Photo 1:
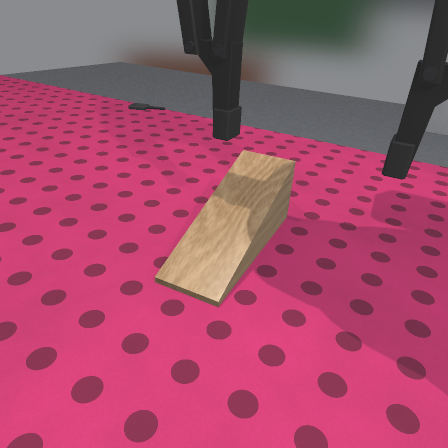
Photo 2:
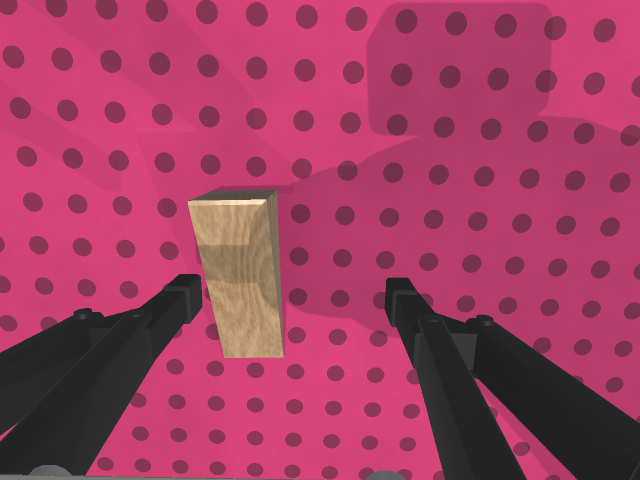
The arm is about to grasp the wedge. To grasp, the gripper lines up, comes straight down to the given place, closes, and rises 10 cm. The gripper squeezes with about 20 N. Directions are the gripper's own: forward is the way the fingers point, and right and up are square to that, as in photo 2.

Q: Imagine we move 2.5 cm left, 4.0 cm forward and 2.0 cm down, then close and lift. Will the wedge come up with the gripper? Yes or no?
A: Yes
